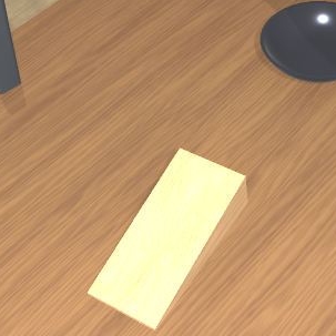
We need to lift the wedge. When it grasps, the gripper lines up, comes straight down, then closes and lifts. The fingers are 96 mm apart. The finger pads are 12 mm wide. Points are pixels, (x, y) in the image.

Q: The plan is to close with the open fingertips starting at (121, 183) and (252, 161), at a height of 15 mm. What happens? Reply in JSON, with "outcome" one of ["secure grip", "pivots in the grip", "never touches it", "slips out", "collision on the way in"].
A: {"outcome": "slips out"}
